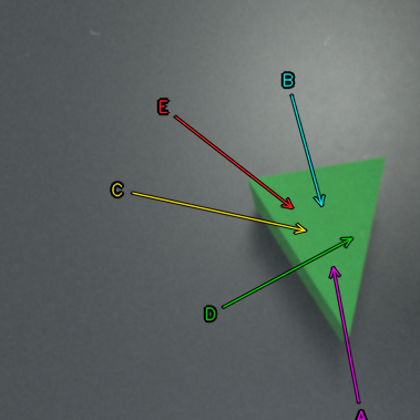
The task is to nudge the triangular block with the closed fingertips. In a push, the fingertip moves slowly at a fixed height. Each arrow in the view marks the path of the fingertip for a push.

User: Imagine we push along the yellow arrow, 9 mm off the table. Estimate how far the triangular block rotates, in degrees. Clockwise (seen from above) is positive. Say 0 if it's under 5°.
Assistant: 41
